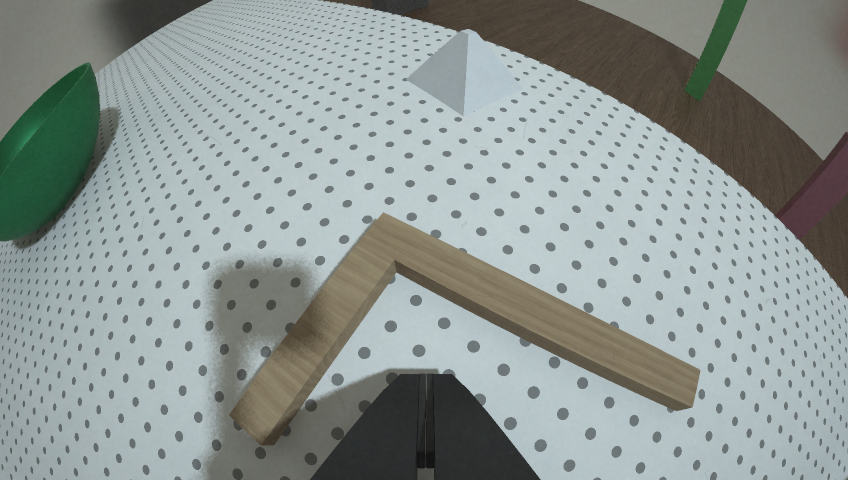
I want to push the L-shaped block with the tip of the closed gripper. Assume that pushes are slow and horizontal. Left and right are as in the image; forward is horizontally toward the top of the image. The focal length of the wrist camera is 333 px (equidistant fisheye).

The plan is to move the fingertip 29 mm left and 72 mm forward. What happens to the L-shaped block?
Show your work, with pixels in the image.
The push goes from [426, 382] to [358, 207].
In the image, it goes mostly up.
The center of mass is at [462, 330].
The push's line passes left of the center of mass.
Pushing up, left of the center of mass, turns it clockwise.
Answer: It slides, and turns clockwise by about 20° (seen from above).
